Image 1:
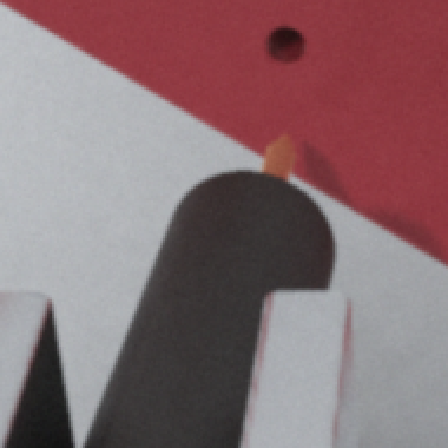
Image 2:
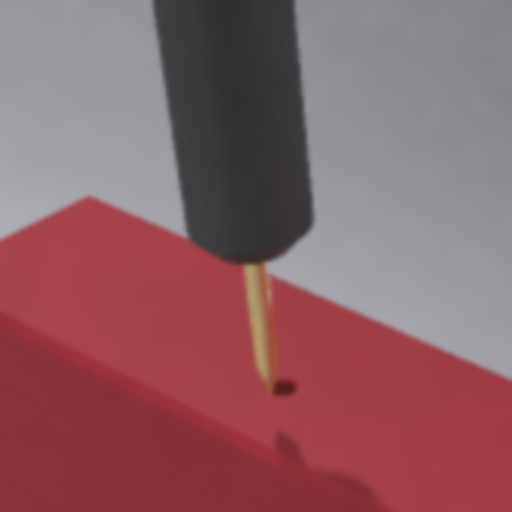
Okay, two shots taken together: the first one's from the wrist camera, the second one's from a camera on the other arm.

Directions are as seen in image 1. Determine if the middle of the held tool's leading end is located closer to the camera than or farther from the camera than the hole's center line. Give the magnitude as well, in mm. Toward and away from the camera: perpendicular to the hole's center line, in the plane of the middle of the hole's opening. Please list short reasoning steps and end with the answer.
Image 1: tip at [286, 135], hole at [286, 46]
Image 2: tip at [270, 393], hole at [282, 386]
Let g be the gap along the axis, d the offset away from image 1's camera, and s the offset to the right in image 1
s ≈ 1.2 mm
In image 1 it looks 5.9 mm out along the axis: 0.4 g + 0.91 d - 0.01 s = 5.9
In image 2 it looks -0.5 mm out along the axis: 0.84 g - 0.49 d - 0.23 s = -0.5
Solving: g = 2.8 mm, d = 5.3 mm
Answer: 5.3 mm farther
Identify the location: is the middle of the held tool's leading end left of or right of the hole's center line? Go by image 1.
Right
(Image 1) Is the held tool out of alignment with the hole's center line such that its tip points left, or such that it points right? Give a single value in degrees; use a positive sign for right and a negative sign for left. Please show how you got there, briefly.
Tip at [286, 135]
30 mm back along its center line: [217, 359]
If it were straight, that would be at [243, 362]
The difference has a component of 26.4 px left
At about 17.44 px/mm, that's 26.4 / 17.44 = 1.5 mm
Its back end leans asin(1.5 / 30) = 3° that way, so its tip points right
Answer: 3
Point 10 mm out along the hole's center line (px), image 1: [273, 108]
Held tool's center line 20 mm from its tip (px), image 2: [245, 181]
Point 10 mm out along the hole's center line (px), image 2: [276, 289]
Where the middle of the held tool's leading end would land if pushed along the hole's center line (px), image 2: [272, 419]
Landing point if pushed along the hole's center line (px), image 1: [290, 118]
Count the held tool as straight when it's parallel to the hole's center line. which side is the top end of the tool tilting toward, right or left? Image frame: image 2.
left
